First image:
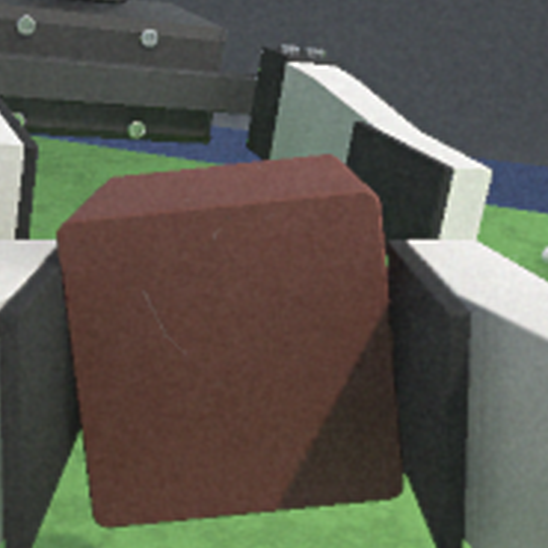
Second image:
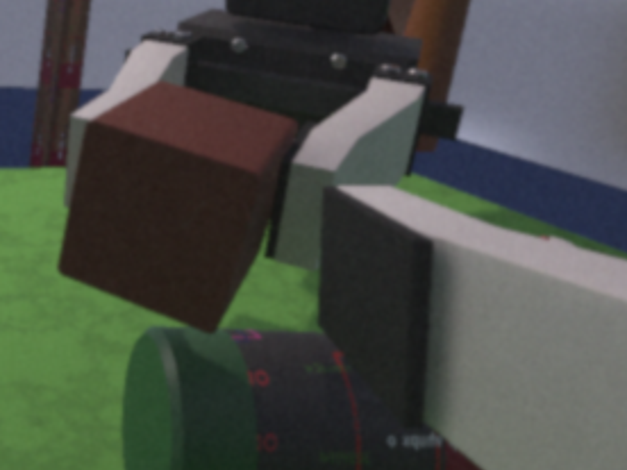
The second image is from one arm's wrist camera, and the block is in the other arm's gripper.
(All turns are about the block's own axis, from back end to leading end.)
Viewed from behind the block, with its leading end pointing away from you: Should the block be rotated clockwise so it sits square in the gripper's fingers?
yes
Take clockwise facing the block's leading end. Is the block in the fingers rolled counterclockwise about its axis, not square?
no
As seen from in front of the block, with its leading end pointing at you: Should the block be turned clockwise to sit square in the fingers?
no
